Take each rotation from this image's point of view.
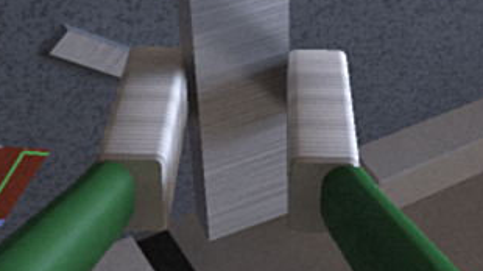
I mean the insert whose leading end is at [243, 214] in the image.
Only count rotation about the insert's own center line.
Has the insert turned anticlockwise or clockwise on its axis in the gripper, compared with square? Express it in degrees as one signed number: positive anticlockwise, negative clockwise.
25
